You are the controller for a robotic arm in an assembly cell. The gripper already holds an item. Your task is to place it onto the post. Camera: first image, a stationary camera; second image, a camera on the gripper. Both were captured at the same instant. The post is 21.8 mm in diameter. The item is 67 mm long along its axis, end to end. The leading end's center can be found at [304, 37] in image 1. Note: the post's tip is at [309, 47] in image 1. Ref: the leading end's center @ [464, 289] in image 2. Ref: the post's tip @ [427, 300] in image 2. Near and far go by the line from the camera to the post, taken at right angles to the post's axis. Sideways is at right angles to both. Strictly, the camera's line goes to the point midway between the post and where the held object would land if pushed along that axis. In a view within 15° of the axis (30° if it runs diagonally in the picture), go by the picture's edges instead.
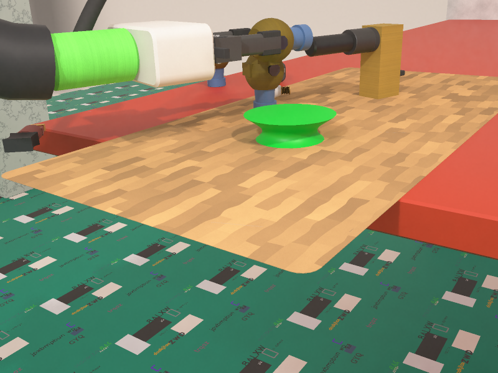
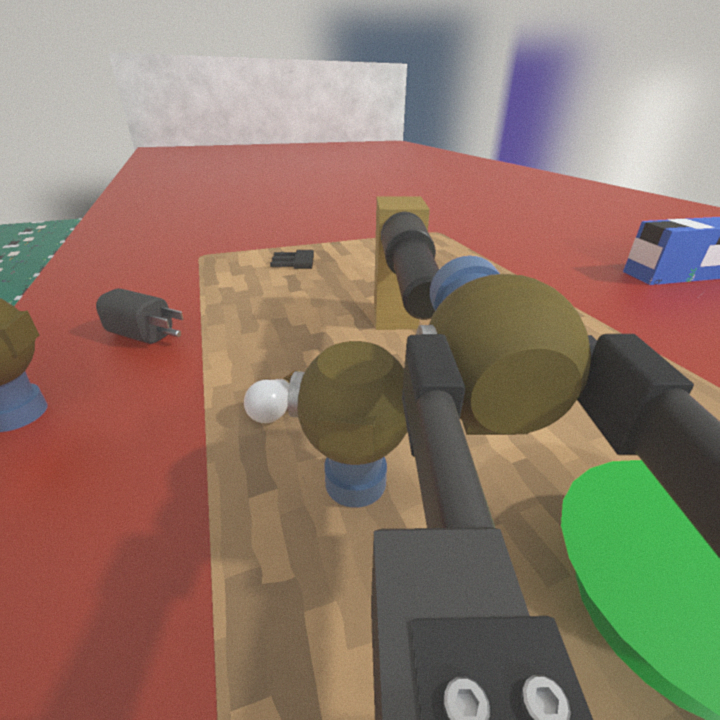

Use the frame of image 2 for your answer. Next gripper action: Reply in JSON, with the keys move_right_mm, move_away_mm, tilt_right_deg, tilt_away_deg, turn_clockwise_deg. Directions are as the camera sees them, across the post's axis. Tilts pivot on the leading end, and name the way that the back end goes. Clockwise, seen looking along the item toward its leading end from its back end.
{"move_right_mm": -15.9, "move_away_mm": 5.8, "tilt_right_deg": 0, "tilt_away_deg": 0, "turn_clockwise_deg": 0}

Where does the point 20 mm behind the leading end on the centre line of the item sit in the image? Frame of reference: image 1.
[290, 38]

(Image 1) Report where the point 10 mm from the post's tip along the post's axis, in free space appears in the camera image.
[302, 47]

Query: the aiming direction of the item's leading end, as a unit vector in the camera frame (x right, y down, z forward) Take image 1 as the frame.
[0.81, -0.23, 0.53]

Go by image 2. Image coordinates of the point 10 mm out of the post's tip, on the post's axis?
[430, 310]

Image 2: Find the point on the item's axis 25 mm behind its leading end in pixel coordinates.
[481, 318]

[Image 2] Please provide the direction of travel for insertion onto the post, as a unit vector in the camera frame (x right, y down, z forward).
[-0.02, -0.54, 0.84]

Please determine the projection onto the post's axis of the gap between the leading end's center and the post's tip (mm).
16.5

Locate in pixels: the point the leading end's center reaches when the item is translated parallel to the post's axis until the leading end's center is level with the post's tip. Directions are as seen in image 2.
[455, 273]

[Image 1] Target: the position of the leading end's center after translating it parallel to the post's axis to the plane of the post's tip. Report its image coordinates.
[315, 36]
